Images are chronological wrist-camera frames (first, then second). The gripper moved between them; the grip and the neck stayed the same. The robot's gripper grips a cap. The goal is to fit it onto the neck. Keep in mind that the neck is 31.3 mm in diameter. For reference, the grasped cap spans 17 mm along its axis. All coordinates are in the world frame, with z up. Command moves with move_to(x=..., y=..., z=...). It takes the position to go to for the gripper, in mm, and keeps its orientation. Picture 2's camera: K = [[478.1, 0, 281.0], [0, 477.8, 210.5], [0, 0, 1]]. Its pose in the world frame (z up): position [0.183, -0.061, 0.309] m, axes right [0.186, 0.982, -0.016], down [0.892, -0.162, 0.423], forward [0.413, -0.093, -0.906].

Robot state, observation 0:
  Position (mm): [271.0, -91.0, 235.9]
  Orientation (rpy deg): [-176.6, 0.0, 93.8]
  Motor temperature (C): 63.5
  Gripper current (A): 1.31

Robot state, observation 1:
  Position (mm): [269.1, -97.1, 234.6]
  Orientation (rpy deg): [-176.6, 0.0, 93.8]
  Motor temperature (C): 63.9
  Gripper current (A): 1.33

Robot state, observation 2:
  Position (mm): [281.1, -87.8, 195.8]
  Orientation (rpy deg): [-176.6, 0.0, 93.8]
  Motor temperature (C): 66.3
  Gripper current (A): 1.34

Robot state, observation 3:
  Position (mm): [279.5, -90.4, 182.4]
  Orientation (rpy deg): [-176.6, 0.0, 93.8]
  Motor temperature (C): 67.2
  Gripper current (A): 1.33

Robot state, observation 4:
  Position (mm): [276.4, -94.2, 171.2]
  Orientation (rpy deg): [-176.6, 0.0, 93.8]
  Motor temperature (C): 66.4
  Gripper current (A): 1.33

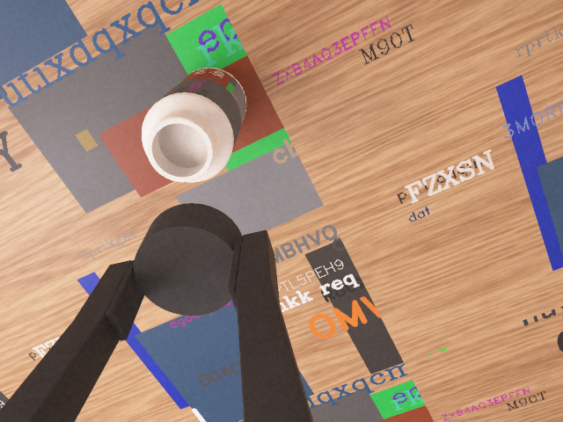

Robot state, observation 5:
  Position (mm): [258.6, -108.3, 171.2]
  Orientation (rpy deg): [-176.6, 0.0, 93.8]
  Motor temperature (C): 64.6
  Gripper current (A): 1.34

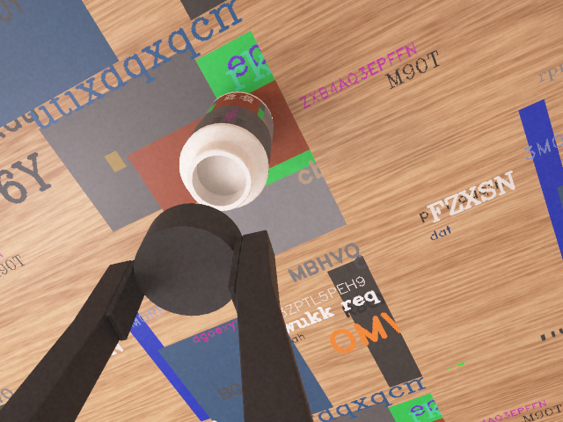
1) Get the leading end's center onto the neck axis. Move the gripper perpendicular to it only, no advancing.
move_to(x=258.5, y=-108.4, z=171.2)
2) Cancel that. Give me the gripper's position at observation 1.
[269.1, -97.1, 234.6]
